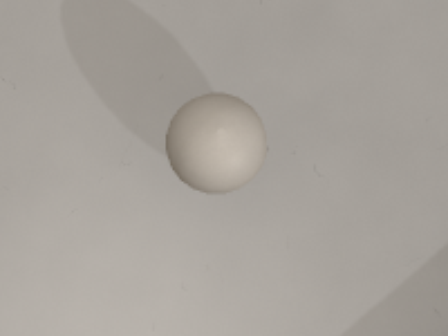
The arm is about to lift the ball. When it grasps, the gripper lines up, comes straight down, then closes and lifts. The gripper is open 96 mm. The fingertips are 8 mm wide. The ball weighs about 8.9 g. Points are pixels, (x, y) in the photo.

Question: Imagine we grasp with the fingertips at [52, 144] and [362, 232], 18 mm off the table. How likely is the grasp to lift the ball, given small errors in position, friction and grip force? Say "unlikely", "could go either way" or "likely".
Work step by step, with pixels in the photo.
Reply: Way in: clear.
The fingers overlap it by 9 mm from their tips.
They only catch its edge, so the first finger pushes it aside.
Answer: unlikely
